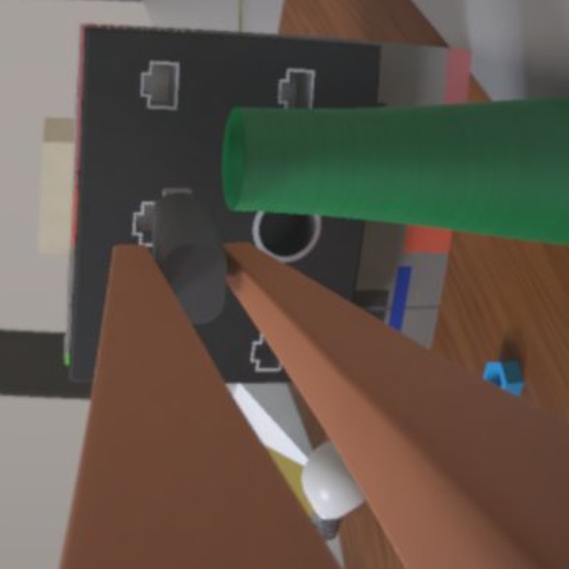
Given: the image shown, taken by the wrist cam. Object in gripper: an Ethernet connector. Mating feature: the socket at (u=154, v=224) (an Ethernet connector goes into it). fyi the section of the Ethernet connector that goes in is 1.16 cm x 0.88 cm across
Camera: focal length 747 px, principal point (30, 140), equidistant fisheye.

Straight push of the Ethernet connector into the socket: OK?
No. Tilt the Ethernet connector's tail end 5° to the right, pivoting on its leading end. Move the Ethernet connector 14.9 mm toward the bottom of the picture. Then slide it straight in.
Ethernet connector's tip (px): (176, 211)
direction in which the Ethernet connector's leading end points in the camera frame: [0.13, -0.14, 0.98]
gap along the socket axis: 44.3 mm
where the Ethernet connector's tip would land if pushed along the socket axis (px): (155, 175)
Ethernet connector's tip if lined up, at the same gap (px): (175, 270)
